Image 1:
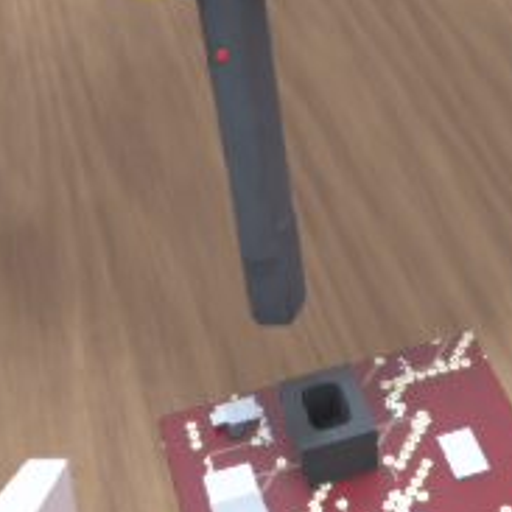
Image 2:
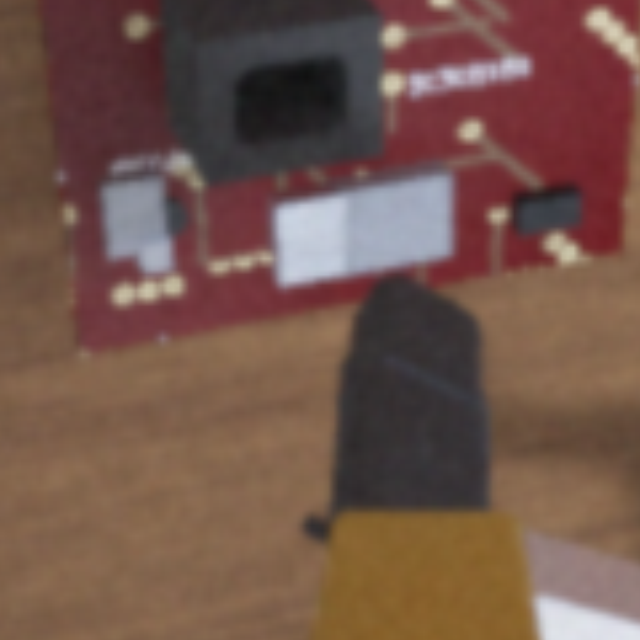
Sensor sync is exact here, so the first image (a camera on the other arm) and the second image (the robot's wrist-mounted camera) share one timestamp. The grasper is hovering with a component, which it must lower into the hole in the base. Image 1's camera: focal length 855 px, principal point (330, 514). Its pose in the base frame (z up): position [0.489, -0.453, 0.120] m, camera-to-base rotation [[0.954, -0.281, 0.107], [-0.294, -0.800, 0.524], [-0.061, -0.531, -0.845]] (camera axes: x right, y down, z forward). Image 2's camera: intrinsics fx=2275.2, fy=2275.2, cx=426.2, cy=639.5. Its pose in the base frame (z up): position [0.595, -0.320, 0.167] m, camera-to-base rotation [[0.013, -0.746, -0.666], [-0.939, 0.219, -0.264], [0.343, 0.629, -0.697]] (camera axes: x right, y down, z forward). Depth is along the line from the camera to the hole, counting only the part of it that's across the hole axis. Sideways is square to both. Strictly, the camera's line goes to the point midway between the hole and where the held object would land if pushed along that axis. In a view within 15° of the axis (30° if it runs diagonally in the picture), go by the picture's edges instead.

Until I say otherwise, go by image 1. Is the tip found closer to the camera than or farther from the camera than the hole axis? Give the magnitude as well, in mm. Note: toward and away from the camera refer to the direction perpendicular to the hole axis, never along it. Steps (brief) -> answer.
Image 1: tip at (280, 314), hole at (325, 405)
Image 2: tip at (416, 315), hole at (292, 101)
Let g be the gap along the axis, d the offset away from image 1's camera, and s the offset to the right in image 1
s ≈ -4.9 mm
In image 1 it looks 12.8 mm out along the axis: 0.64 g + 0.77 d + 0.02 s = 12.8
In image 2 it looks 17.4 mm out along the axis: 0.54 g - 0.53 d - 0.66 s = 17.4
Solving: g = 23.5 mm, d = -2.8 mm
Final answer: closer, 2.8 mm
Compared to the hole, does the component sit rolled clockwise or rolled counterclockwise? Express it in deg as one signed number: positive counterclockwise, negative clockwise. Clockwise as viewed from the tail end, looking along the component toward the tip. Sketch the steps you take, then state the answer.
Across its tip, its midline runs from (263, 314) to (298, 314)
Matched to the hole, that would run from (263, 318) to (298, 310)
So it's rolled about 31° clockwise
Final answer: -31
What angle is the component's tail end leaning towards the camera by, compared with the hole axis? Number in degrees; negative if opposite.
-21
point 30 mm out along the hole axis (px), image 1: (310, 259)
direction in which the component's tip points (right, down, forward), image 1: [0.11, 0.79, 0.60]
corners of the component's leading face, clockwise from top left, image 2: (392, 267), (475, 312), (440, 361), (357, 318)
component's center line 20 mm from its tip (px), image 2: (412, 471)
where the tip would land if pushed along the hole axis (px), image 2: (316, 158)
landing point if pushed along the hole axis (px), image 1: (297, 422)
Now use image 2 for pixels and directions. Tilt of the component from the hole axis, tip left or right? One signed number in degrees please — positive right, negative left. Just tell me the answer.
17
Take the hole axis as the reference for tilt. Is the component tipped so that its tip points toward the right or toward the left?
Its tip points toward the right.
